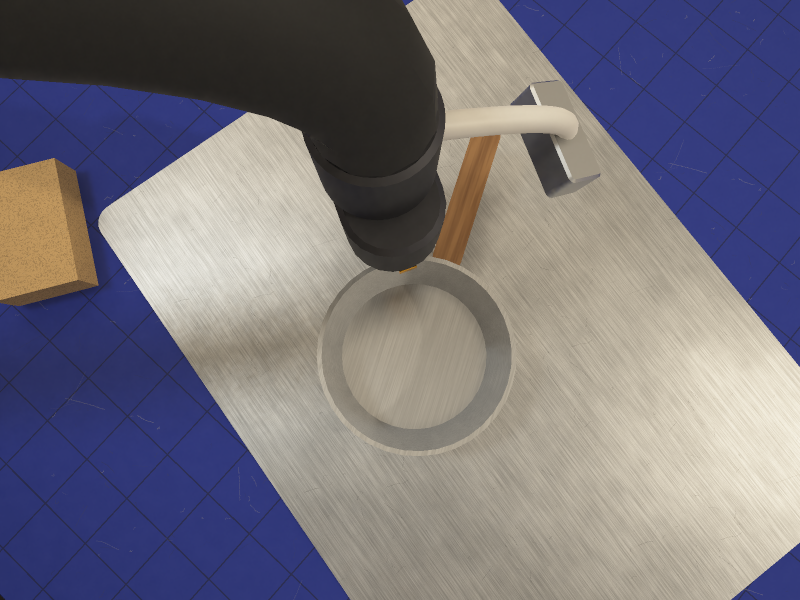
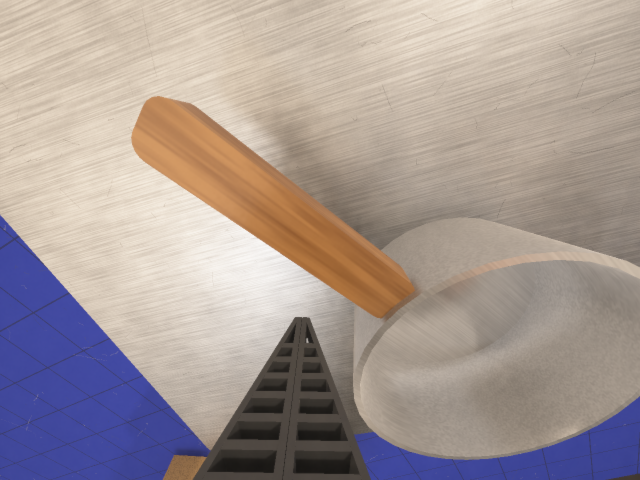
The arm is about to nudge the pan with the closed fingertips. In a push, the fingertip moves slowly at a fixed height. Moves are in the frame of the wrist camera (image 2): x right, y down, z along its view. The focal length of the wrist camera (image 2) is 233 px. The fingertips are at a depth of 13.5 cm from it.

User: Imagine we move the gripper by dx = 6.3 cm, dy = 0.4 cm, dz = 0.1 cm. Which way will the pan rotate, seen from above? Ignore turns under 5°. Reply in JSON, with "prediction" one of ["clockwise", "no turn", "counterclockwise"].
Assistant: {"prediction": "no turn"}
